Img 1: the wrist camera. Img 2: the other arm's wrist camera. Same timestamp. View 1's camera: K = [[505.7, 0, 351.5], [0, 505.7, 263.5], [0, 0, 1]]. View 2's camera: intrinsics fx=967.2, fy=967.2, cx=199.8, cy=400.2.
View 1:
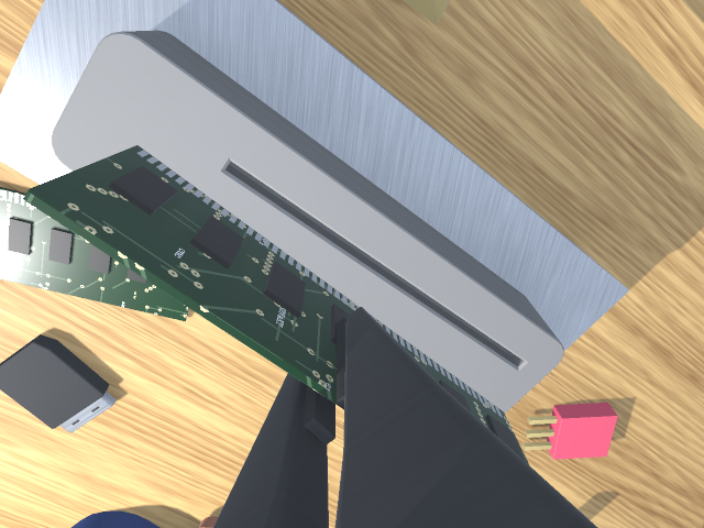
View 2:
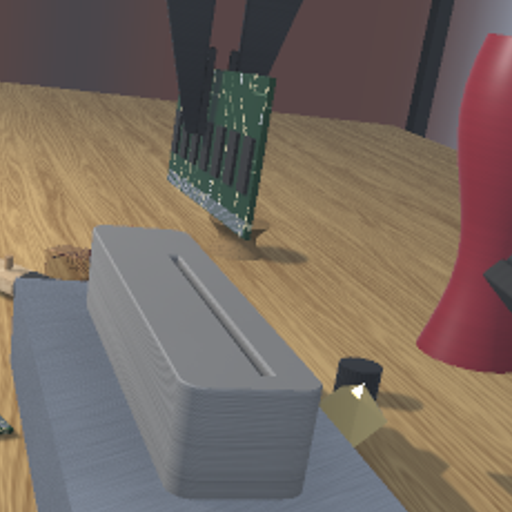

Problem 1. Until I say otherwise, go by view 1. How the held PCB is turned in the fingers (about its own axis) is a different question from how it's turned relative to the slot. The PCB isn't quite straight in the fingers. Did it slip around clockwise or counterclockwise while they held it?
It slipped around counterclockwise, 10 degrees.

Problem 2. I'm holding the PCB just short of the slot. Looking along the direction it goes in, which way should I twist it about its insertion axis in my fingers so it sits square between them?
Clockwise

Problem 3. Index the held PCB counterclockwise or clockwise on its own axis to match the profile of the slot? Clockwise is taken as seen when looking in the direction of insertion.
Counterclockwise

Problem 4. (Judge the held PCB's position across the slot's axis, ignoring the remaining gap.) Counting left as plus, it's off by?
12.8 mm

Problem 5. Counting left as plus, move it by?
-12.8 mm

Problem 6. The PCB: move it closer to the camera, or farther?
Farther

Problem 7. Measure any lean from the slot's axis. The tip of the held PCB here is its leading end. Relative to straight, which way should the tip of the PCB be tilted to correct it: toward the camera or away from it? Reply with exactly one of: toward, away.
toward
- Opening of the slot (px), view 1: [391, 277]
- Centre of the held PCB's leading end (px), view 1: [339, 296]
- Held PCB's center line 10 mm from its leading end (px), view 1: [340, 318]
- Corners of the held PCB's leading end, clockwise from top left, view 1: [149, 153], [496, 405], [491, 410], [145, 160]
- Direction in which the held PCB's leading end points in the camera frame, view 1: [-0.03, -0.37, 0.93]
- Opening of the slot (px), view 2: [213, 305]
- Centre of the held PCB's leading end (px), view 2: [201, 205]
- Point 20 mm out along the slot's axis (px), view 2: [223, 234]
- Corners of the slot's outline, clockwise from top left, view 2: [171, 256], [179, 257], [270, 372], [260, 371]
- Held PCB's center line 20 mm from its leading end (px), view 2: [212, 132]
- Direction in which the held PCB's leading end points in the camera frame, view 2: [-0.15, 0.94, 0.32]
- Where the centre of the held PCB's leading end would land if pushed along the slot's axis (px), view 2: [190, 286]
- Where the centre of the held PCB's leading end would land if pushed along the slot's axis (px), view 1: [336, 251]

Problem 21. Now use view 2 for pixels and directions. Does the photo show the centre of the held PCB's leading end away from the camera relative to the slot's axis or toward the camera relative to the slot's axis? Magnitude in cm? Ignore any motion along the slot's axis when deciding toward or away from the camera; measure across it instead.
Away, 1.48 cm

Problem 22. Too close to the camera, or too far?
Too far.
